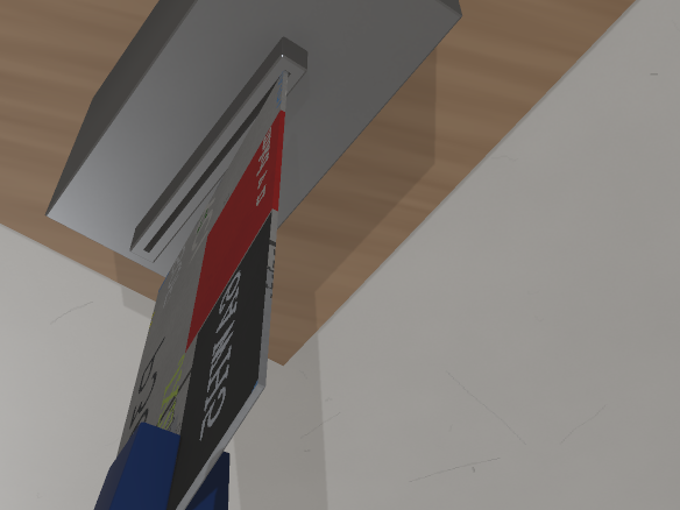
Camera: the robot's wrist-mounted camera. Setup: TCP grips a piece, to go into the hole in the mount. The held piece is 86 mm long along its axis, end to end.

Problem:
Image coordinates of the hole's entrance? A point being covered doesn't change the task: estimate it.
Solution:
[212, 166]

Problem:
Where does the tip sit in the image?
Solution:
[220, 186]

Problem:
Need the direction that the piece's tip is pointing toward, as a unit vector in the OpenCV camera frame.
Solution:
[-0.02, -0.43, 0.90]

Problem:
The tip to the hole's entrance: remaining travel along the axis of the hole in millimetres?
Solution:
13.0 mm

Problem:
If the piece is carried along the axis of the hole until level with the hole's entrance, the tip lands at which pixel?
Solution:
[226, 148]

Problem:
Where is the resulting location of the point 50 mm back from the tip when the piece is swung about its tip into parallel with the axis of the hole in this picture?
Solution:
[187, 382]

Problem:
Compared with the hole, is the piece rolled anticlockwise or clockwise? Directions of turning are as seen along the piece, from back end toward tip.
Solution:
anticlockwise

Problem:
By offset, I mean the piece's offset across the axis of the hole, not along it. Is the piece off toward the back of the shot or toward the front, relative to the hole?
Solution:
Toward the front

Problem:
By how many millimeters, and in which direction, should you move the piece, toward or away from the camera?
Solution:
4.9 mm away from the camera

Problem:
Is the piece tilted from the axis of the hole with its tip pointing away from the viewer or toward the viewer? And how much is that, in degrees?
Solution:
away, 7°

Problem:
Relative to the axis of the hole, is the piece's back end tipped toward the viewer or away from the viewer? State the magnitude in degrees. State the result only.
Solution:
toward, 7°

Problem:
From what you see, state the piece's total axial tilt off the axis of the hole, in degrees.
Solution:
7°
